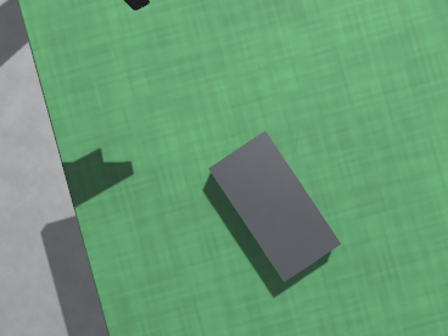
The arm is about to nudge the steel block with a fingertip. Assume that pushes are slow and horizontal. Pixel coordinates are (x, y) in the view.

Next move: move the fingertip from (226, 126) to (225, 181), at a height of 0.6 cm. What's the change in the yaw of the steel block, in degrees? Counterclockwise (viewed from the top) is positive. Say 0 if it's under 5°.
13
